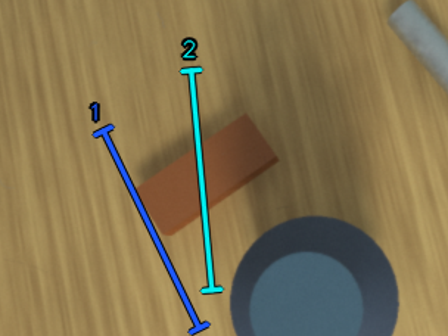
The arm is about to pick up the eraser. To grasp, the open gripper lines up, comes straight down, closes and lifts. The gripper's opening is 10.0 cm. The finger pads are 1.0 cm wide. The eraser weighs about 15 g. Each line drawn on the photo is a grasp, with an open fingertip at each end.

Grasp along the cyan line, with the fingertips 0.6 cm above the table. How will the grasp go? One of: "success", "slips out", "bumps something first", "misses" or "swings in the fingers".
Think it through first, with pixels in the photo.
Open fingertips: (191, 70) and (211, 290)
Way in: clear.
The fingers overlap it by 0.7 cm from their tips.
Width at the pads: 3.1 cm
Once gripped, the pads press on it about 10° from head-on.
Weight: about 15 g
Center of mass: (208, 175), 0.4 cm horizontally from the middle of where it's gripped
The pads can hold that.
Answer: success
